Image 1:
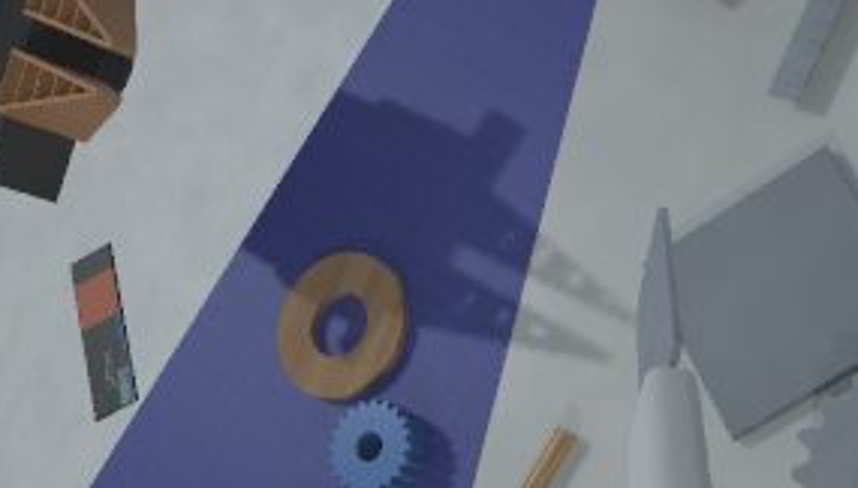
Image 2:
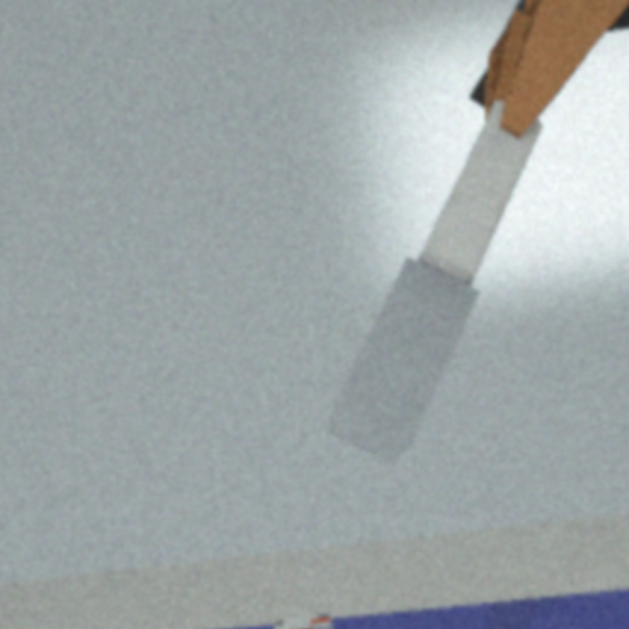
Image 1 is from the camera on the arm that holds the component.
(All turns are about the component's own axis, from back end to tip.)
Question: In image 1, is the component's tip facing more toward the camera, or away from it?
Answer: Away
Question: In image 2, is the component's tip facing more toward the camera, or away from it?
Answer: Toward
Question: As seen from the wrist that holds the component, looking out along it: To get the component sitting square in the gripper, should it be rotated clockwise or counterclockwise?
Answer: Counterclockwise
